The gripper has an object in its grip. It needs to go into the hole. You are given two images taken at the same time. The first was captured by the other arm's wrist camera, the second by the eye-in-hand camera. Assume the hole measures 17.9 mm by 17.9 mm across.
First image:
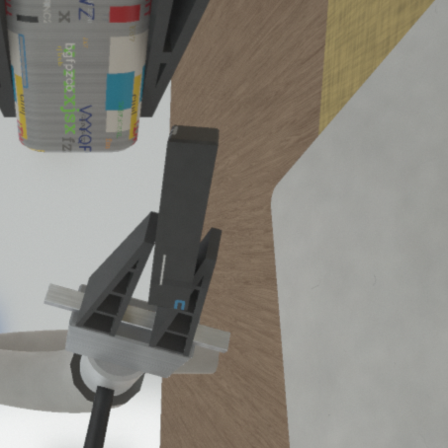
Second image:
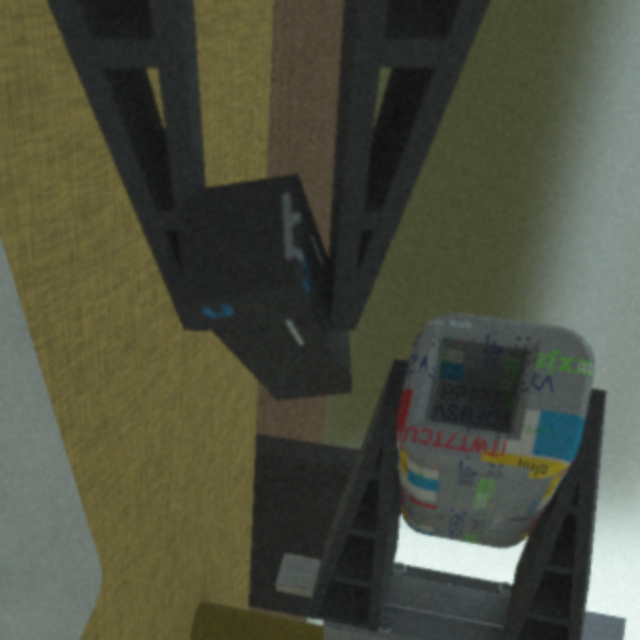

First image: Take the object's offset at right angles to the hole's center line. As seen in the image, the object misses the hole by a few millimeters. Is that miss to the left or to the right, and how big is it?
To the right, 33.8 mm
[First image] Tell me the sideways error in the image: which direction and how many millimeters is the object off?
Right, 33.8 mm
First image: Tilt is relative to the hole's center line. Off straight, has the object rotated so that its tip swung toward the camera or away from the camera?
Away from the camera
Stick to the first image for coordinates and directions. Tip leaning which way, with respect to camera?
Away from the camera.
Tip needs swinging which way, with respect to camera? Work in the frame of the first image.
Toward the camera.
